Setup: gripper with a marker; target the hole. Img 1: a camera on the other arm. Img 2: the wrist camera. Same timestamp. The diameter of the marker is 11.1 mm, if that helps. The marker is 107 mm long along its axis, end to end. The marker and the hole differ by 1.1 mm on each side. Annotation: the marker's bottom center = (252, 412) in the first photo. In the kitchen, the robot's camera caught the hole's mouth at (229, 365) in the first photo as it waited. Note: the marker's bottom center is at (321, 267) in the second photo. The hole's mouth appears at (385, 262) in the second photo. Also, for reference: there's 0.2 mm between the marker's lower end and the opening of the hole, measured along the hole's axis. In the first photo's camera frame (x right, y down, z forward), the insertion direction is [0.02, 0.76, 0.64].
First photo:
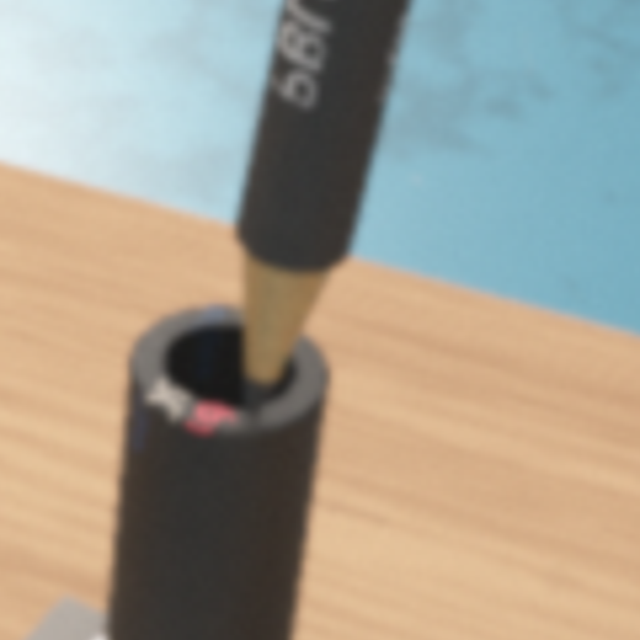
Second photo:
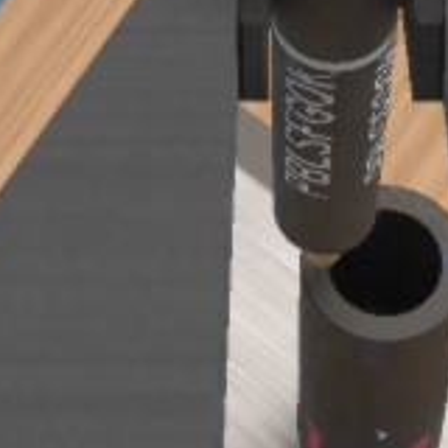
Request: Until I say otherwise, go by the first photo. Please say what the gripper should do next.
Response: Swing the marker's tail end 5 deg left, pivoting on its bottom. Move the marker 3 mm left and 7 mm to the far side. Then guide it straight in.
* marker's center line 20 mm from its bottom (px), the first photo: (290, 249)
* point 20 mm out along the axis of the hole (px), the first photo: (247, 205)
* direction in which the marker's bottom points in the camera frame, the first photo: [-0.06, 0.77, 0.64]
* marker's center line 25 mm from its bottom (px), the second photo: (325, 194)
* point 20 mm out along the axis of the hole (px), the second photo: (391, 189)
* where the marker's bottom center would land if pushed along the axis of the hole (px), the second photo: (321, 268)
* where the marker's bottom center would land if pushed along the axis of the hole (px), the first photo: (252, 413)
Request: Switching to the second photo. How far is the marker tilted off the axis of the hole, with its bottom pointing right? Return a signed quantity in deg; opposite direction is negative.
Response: 0
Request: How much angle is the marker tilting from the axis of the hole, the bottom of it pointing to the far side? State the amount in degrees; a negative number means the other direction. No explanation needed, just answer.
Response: 5
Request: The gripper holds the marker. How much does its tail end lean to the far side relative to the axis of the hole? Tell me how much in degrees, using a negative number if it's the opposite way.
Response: -5
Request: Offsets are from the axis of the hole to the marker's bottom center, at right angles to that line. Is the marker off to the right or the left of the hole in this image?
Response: The left
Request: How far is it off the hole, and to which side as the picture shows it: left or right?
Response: 7 mm to the left
